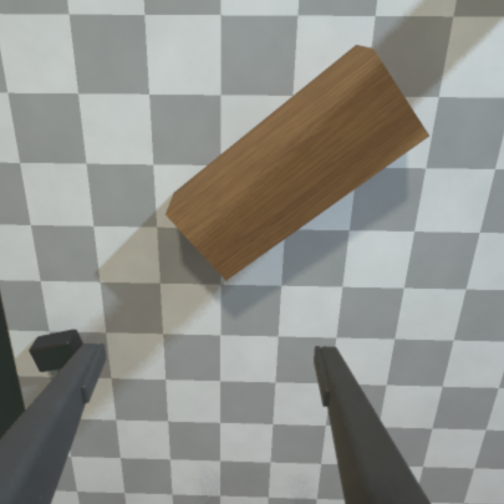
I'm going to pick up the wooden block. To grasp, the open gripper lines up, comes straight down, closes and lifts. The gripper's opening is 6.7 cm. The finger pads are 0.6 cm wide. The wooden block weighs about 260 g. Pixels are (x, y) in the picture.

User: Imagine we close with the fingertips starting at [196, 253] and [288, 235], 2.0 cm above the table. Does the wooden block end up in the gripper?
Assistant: No.
